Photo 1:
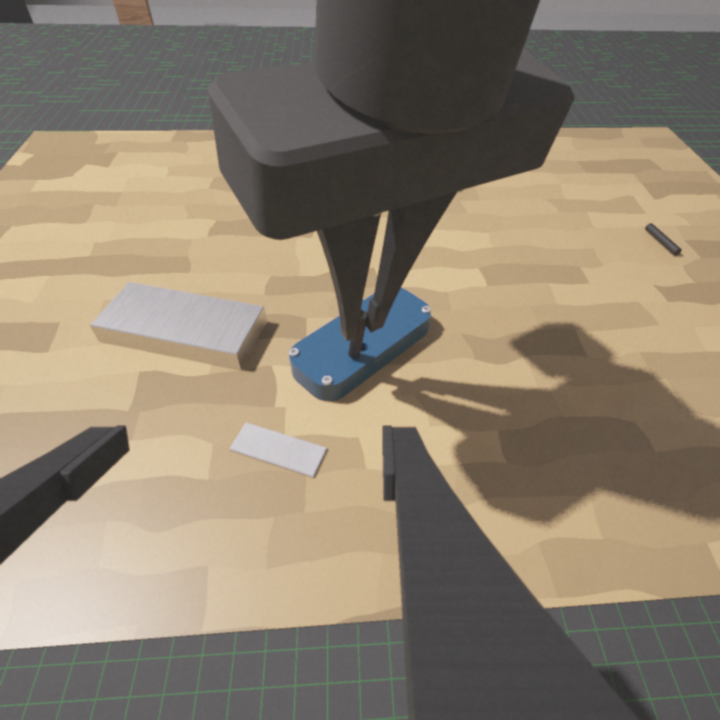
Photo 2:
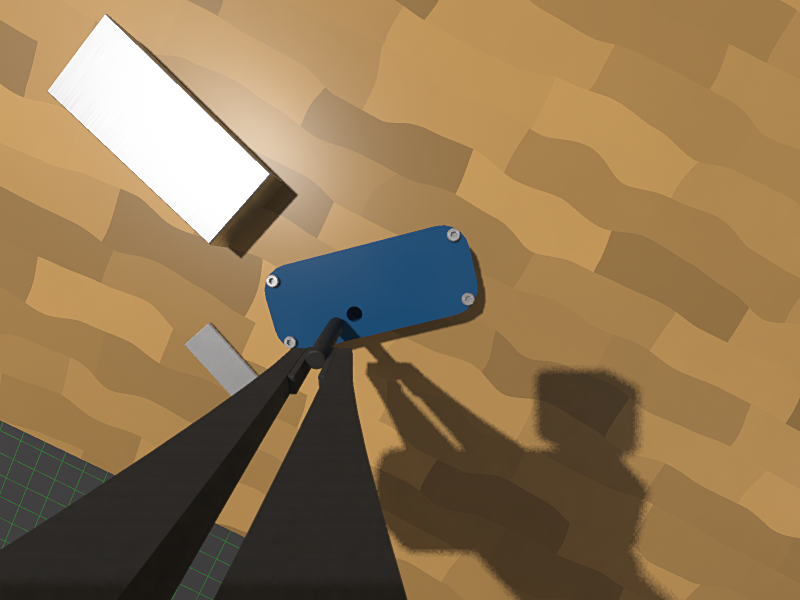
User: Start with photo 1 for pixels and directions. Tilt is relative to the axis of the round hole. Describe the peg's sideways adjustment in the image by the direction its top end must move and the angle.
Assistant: Left, 6°
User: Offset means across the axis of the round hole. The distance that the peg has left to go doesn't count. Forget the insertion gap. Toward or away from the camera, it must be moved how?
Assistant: Away from the camera
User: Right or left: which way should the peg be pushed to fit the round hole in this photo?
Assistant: It should be pushed to the right.
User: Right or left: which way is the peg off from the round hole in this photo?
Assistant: It's off to the left.
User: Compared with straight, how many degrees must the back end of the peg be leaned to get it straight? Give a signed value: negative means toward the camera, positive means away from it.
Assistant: +8°
